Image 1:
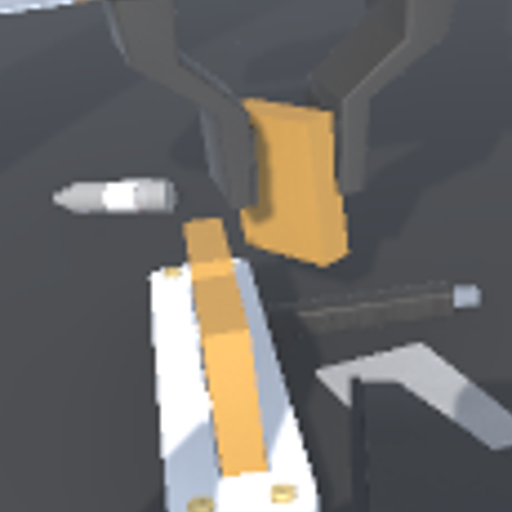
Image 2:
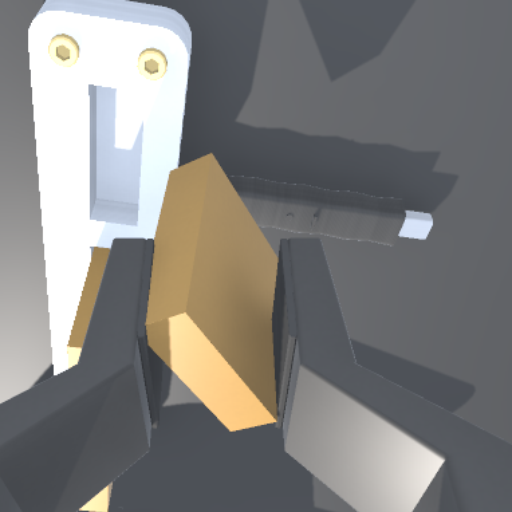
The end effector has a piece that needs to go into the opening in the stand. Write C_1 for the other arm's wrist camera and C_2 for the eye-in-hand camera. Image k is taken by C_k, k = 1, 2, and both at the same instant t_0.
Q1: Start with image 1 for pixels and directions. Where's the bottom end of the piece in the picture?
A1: (296, 248)
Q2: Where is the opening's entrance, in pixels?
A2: (210, 298)
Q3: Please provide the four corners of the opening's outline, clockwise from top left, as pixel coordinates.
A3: (187, 280), (224, 275), (235, 318), (194, 324)
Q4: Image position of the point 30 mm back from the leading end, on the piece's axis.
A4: (278, 123)
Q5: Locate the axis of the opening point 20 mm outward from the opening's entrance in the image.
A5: (199, 216)
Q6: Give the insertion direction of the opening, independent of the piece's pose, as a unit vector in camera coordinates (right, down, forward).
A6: [0.08, 0.86, 0.51]
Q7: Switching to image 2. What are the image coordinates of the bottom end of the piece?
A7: (229, 220)
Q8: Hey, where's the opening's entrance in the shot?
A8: (115, 161)
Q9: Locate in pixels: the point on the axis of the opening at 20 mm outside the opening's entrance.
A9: (95, 231)
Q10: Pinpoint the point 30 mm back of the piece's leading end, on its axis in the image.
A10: (212, 360)
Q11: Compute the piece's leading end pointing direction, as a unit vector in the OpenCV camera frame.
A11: [0.09, -0.75, 0.66]
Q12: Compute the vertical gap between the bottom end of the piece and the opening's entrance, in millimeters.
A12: 10 mm
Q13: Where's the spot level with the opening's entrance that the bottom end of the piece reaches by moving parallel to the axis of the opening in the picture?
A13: (230, 186)
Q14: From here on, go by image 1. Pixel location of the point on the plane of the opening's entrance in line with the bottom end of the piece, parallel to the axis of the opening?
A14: (300, 288)
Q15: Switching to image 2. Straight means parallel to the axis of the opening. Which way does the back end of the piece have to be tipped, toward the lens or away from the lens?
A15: Toward the lens
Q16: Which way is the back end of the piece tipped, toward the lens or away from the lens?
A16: Away from the lens
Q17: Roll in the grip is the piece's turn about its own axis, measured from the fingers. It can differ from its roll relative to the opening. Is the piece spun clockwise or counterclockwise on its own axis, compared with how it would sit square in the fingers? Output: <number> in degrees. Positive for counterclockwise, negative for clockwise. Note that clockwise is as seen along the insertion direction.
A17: 29
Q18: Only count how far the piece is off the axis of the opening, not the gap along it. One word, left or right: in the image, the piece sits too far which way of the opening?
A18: right
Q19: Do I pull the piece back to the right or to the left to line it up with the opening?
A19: left
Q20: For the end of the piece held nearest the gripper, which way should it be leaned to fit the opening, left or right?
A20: right
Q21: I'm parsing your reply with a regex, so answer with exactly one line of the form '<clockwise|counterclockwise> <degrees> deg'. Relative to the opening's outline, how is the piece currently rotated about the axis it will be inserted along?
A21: counterclockwise 37 deg
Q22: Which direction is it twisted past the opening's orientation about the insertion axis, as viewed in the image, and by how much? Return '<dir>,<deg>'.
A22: counterclockwise,37
